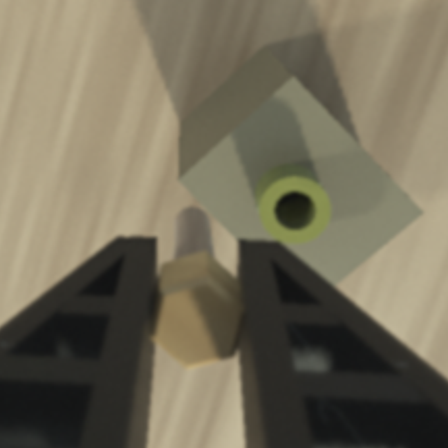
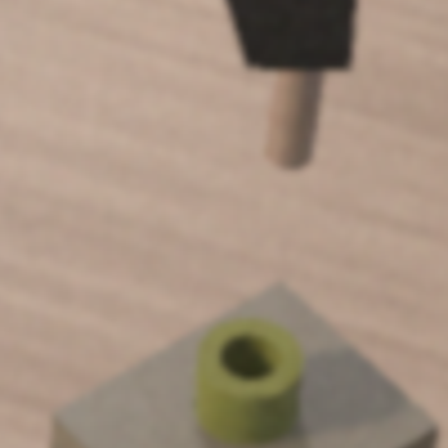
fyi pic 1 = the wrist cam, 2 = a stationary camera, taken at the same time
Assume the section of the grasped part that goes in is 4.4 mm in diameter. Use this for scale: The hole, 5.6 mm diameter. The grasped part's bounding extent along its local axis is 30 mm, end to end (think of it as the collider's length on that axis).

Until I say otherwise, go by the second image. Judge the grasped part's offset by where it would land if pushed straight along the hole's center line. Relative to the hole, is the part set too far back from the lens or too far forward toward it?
Too far back from the lens, 14 mm.
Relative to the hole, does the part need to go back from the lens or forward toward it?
Forward toward the lens, 14 mm.
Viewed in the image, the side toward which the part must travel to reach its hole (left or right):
Left
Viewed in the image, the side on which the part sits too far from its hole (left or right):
Right
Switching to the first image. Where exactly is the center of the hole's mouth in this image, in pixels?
(294, 210)
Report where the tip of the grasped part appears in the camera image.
(192, 222)
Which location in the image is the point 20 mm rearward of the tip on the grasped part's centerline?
(195, 281)
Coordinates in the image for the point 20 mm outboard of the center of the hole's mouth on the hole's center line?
(320, 267)
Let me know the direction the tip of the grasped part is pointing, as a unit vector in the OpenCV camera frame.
[0.11, -0.12, 0.99]
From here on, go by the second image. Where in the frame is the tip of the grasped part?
(288, 156)
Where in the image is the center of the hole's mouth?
(250, 357)
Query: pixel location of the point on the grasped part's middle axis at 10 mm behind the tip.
(299, 75)
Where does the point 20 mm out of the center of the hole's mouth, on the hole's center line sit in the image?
(261, 199)
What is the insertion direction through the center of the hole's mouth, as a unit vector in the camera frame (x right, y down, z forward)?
[-0.05, 0.59, 0.81]
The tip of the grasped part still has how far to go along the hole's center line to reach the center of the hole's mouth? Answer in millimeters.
11 mm
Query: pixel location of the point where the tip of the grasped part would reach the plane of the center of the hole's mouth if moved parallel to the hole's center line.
(281, 245)
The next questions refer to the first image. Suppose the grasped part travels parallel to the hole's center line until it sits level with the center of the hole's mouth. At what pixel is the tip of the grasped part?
(191, 195)
